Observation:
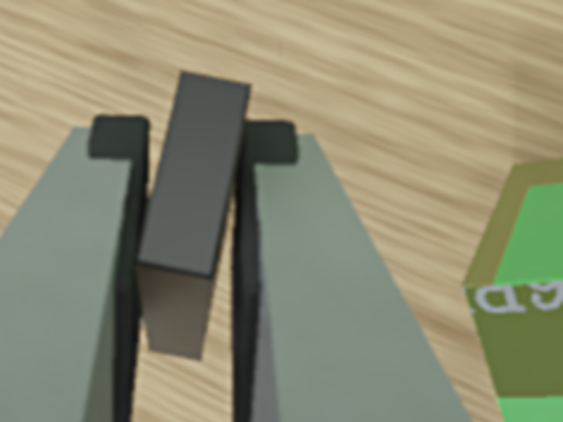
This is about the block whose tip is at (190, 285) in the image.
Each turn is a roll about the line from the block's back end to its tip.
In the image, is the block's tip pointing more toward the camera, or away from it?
away

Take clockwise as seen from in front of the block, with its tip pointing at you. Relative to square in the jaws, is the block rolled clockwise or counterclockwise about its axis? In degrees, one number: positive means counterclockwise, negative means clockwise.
10
